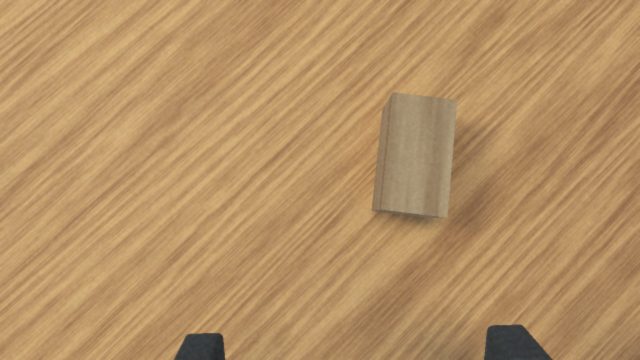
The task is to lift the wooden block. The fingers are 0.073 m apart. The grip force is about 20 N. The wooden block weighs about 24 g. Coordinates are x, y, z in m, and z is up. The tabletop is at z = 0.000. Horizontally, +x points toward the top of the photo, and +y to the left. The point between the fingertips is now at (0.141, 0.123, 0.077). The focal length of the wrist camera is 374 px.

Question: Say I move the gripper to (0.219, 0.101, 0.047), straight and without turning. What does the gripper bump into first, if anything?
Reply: Nothing

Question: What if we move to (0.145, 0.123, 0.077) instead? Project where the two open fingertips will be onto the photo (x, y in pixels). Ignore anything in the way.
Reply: (226, 342) and (483, 335)

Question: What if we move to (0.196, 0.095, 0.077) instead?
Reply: (323, 163) and (567, 157)

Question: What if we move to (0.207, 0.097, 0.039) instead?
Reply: (318, 150) and (500, 146)

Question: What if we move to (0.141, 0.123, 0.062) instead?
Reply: (237, 341) and (463, 335)
